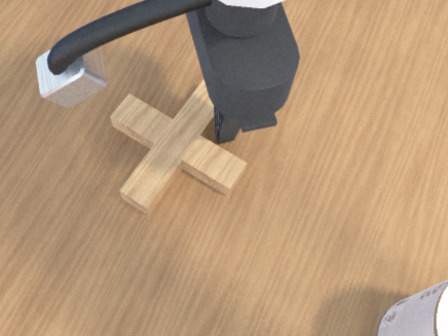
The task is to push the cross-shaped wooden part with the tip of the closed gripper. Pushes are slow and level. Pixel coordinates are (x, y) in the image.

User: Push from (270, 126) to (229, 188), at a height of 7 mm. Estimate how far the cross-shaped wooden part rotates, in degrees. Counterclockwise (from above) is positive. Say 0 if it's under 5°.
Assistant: -23
